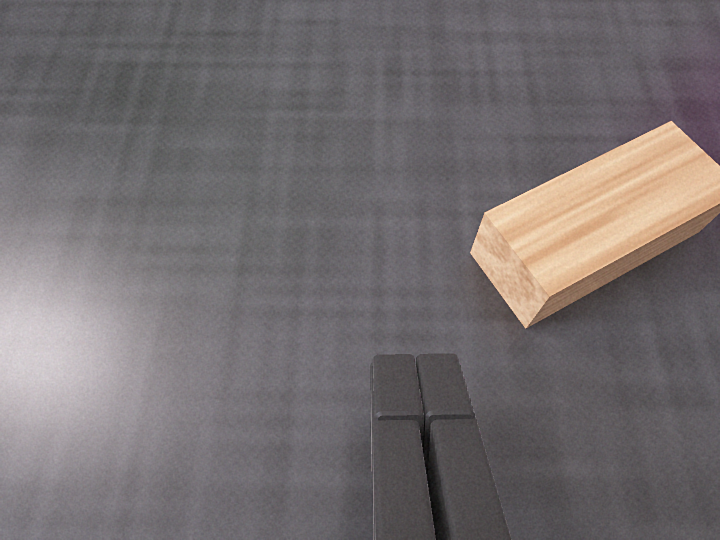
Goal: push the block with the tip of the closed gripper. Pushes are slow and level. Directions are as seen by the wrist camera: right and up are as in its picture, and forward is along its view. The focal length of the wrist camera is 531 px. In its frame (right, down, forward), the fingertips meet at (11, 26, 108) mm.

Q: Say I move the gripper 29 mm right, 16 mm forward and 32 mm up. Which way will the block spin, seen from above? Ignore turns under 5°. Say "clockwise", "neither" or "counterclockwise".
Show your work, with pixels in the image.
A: The push goes from (413, 399) to (531, 245).
In the image, it goes mostly up.
The center of mass is at (599, 223). Projected to the push's height, it's at (603, 218).
The push's line passes left of the center of mass.
Pushing up, left of the center of mass, turns it clockwise.
Answer: clockwise
